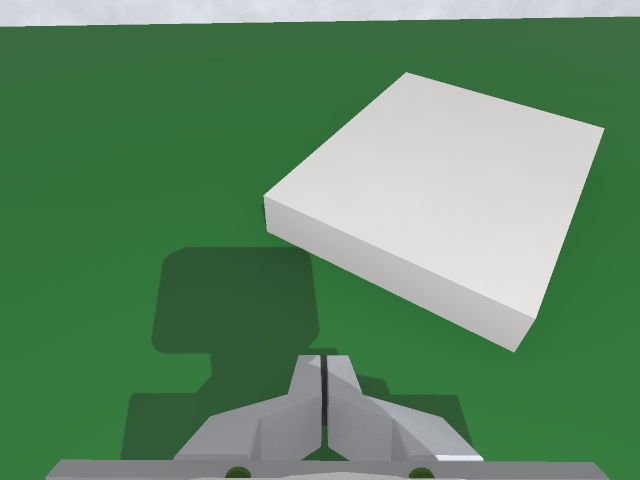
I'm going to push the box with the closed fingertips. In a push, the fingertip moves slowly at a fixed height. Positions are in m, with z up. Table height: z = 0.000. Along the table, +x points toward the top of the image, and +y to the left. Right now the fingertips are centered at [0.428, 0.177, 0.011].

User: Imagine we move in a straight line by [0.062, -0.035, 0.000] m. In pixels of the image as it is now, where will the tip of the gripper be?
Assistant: [405, 242]

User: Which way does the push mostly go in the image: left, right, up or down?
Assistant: up

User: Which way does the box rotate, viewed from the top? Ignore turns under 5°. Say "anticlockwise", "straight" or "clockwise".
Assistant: straight
